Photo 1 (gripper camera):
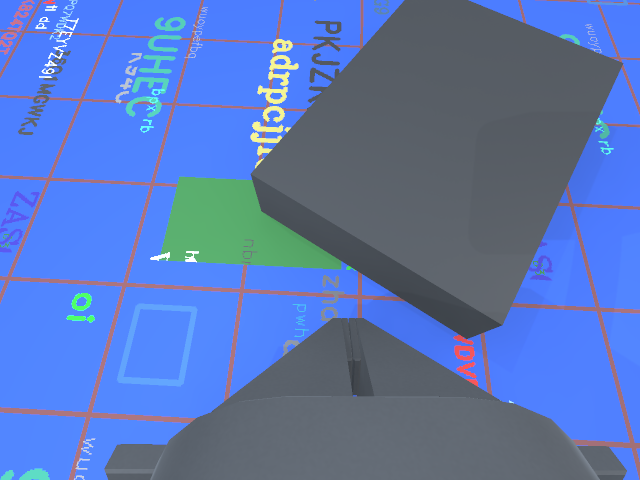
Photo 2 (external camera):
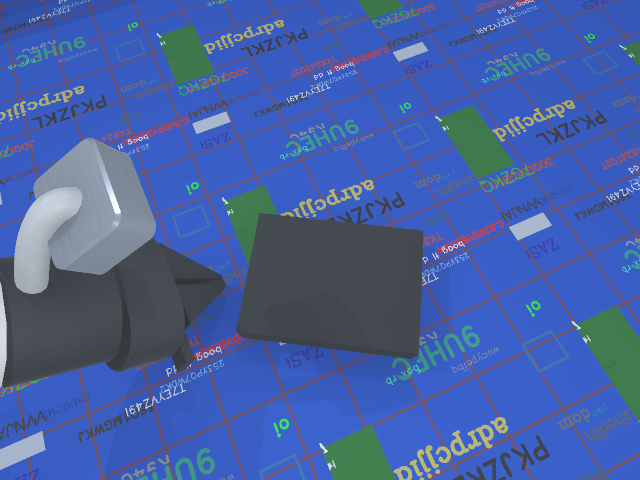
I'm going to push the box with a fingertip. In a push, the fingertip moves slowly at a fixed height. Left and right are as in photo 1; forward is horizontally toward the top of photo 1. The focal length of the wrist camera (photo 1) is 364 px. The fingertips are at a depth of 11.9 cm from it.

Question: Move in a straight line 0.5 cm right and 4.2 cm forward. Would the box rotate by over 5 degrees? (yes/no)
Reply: yes
